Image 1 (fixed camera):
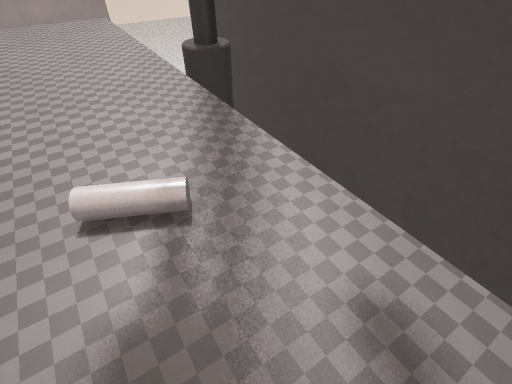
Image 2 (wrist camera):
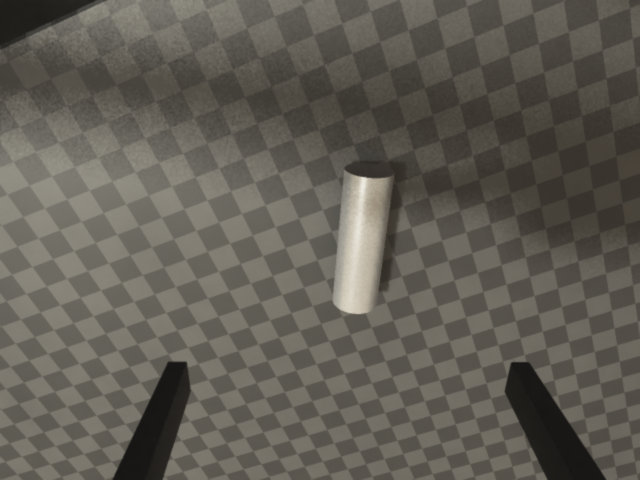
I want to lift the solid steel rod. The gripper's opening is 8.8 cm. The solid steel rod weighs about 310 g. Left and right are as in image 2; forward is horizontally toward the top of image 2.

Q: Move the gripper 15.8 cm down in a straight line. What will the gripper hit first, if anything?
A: The table
